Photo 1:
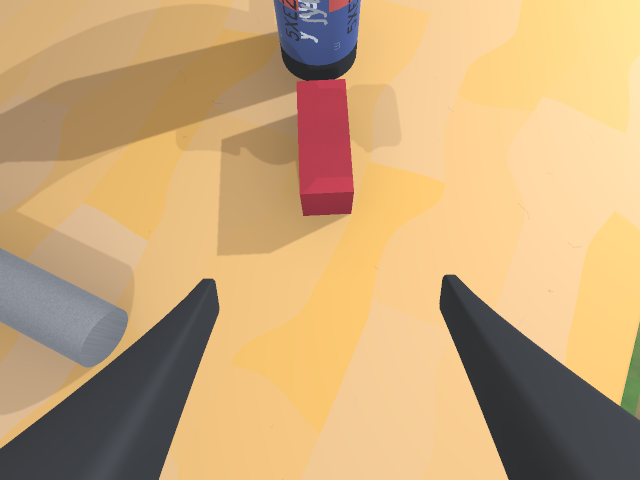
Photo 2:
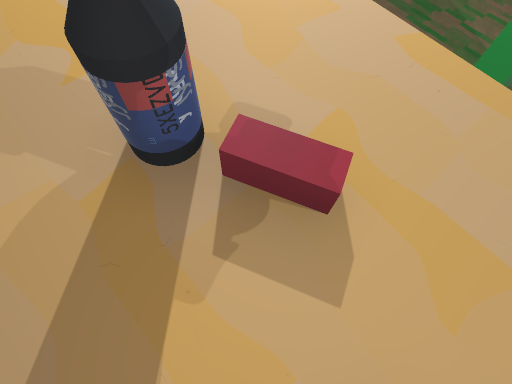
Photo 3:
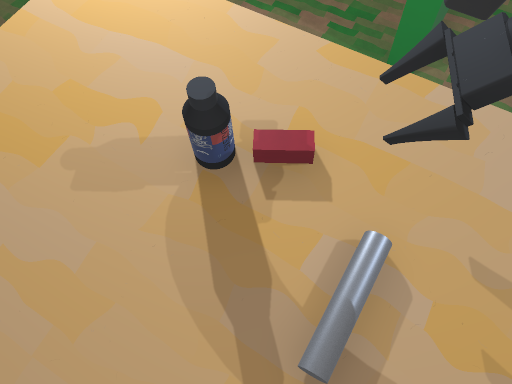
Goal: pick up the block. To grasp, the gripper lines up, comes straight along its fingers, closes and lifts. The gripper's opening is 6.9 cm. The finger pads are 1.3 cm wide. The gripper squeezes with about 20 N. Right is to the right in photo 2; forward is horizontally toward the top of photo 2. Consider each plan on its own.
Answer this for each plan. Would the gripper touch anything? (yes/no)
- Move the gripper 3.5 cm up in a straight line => no
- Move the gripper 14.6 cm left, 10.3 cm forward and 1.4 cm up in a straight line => yes
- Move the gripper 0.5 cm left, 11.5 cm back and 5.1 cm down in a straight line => no
